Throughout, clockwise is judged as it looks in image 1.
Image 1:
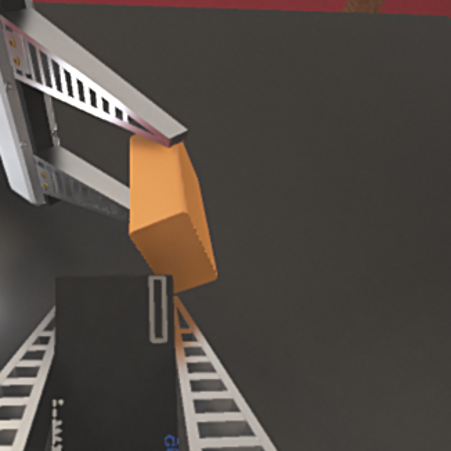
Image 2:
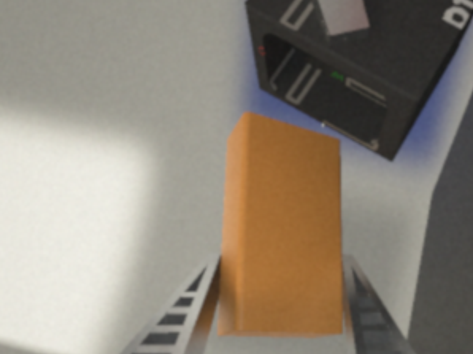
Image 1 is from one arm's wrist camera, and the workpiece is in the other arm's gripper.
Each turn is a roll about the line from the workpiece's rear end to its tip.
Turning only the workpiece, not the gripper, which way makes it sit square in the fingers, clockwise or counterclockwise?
Clockwise
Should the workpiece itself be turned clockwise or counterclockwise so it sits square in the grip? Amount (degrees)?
26° clockwise
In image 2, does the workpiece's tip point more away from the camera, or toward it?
Away
